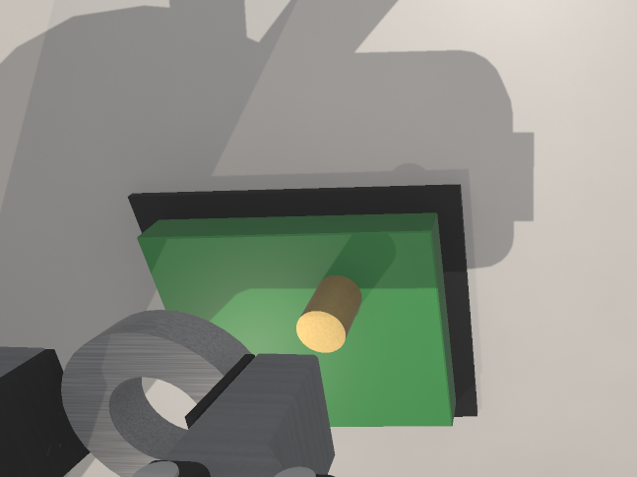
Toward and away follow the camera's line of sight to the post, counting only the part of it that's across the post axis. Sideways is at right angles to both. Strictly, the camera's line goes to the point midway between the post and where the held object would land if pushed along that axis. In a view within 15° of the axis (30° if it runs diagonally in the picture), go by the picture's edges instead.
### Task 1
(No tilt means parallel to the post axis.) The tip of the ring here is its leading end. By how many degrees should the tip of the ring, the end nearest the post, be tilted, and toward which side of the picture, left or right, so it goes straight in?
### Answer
6° to the left
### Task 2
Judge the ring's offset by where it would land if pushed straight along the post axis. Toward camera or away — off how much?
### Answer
37 mm toward the camera.
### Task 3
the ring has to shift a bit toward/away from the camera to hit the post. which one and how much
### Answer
away, 37 mm
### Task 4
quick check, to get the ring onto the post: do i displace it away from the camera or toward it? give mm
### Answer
away from the camera, 37 mm
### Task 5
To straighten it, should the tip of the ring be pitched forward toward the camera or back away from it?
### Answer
The tip should be pitched forward toward the camera.
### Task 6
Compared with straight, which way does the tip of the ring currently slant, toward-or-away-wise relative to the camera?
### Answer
Away from the camera
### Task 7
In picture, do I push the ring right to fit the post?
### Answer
Yes
